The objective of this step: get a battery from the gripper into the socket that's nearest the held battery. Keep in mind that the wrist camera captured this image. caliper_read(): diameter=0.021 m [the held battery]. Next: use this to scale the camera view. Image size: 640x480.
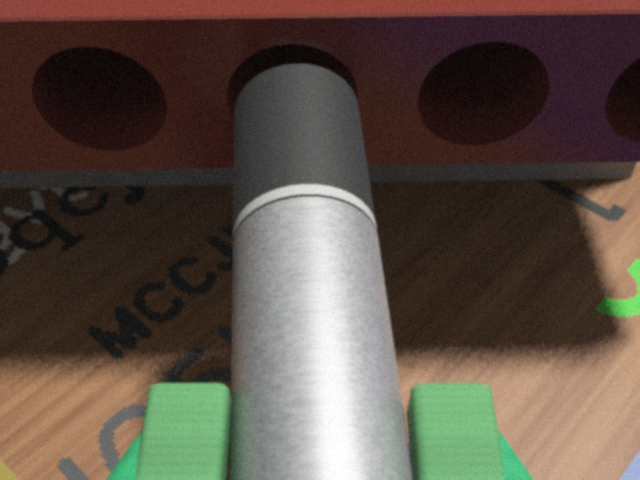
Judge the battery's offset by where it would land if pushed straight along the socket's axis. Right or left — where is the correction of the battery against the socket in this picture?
Left
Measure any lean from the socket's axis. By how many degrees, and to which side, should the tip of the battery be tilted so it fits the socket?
2° to the right
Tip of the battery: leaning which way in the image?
Left
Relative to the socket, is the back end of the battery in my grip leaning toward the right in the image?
Yes
